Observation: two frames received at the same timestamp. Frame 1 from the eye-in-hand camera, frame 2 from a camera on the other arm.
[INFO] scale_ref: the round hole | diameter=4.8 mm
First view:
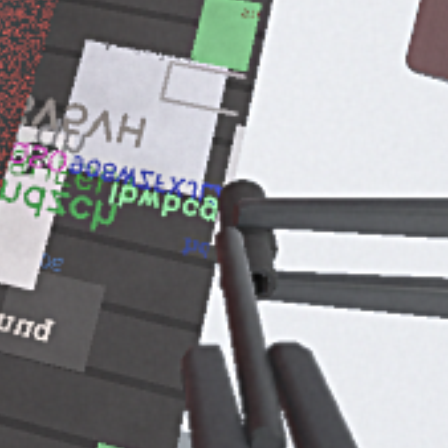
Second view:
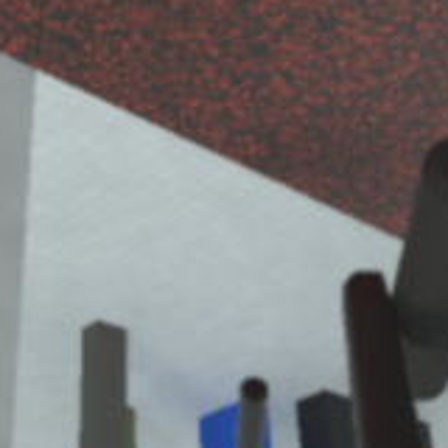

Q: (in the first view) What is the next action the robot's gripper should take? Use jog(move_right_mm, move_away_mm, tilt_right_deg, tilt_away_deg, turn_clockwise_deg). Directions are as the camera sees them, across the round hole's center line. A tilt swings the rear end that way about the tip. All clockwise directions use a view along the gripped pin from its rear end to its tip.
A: jog(3.6, 21.6, -2, 0, 0)
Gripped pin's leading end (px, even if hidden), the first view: (228, 238)
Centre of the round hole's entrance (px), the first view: (255, 284)
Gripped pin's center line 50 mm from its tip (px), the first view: (263, 424)
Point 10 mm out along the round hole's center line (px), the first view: (260, 310)
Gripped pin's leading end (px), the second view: (254, 387)
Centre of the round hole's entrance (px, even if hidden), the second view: (417, 373)
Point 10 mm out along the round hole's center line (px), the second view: (405, 408)
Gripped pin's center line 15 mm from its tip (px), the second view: (250, 434)
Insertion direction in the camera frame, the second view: [-0.01, -0.69, -0.72]
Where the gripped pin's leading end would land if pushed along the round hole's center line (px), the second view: (260, 306)
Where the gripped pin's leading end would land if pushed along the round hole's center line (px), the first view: (221, 184)
